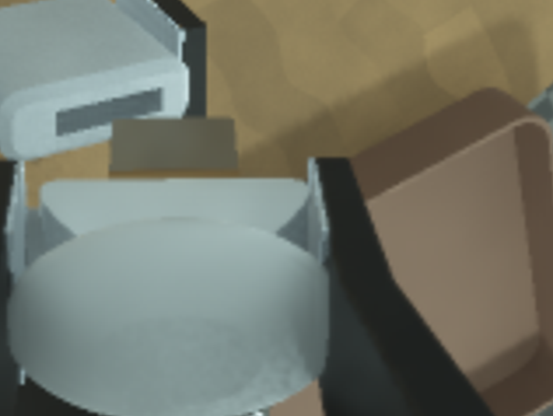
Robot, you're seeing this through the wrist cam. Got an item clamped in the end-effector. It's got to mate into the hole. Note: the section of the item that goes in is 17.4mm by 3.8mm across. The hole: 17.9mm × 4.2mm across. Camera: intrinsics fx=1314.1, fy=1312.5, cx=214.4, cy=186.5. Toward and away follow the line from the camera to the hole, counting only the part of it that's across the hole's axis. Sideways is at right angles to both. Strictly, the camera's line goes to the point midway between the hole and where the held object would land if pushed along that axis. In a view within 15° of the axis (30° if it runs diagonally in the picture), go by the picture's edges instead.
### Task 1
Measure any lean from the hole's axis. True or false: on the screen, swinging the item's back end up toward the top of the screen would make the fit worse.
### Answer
False

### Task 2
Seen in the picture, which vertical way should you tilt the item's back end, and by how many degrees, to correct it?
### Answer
Up, 22°

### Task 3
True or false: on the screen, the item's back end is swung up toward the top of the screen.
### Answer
False

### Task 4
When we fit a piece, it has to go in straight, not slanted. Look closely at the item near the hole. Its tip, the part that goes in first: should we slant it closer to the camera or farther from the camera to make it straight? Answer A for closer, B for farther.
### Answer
A

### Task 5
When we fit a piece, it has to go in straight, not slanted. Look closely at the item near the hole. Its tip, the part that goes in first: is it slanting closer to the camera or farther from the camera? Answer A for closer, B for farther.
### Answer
B

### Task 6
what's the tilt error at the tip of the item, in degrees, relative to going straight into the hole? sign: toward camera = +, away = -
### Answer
-17°

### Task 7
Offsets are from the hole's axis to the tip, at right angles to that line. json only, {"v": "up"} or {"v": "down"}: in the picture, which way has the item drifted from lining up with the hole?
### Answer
{"v": "up"}

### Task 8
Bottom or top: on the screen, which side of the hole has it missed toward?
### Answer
top
